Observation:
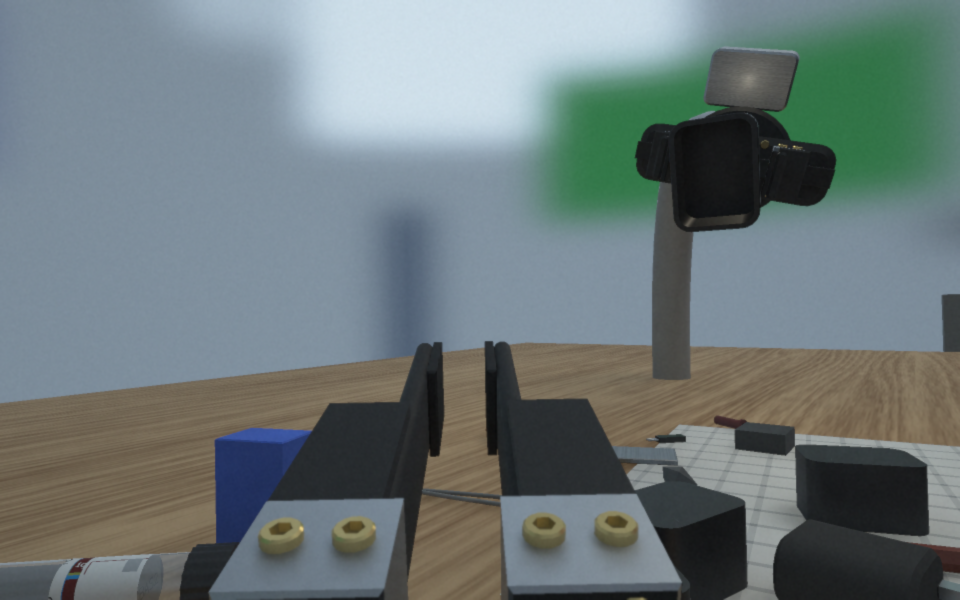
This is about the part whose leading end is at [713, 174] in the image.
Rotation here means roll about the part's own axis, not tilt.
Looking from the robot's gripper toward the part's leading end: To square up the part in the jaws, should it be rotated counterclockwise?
yes

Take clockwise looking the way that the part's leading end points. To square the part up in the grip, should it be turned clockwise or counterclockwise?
counterclockwise

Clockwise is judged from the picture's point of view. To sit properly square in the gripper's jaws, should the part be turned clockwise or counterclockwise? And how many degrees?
clockwise, 16°
